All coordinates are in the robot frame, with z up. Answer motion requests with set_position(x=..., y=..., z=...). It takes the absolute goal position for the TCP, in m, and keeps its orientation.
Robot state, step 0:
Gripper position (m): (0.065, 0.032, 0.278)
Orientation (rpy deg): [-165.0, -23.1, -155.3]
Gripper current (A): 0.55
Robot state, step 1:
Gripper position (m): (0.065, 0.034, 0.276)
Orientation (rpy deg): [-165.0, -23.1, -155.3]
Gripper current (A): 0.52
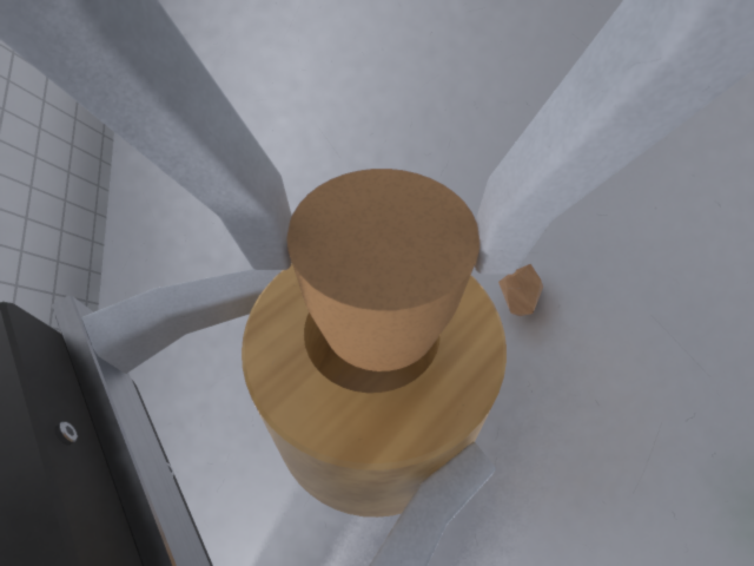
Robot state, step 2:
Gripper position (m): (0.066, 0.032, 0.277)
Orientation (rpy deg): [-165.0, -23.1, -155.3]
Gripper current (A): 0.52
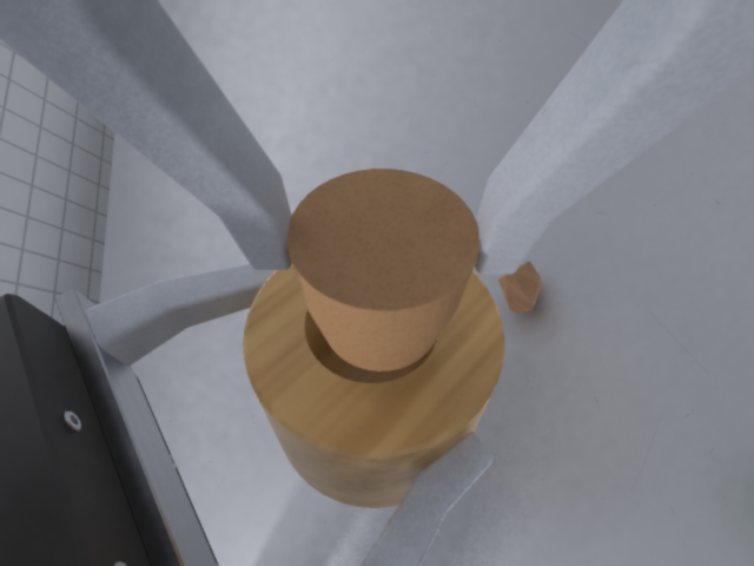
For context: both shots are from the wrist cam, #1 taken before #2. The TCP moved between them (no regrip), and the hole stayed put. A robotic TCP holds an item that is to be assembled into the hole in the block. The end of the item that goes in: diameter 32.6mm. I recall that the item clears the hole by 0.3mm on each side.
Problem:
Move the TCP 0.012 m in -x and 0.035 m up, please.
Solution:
set_position(x=0.054, y=0.032, z=0.312)

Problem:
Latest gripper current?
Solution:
0.52 A

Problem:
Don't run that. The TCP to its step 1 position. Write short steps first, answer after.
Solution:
Now at (0.066, 0.032, 0.277)
Move by (-0.001, 0.002, -0.001)
x: 0.066 - 0.001 = 0.065
y: 0.032 + 0.002 = 0.034
z: 0.277 - 0.001 = 0.276
So: set_position(x=0.065, y=0.034, z=0.276)
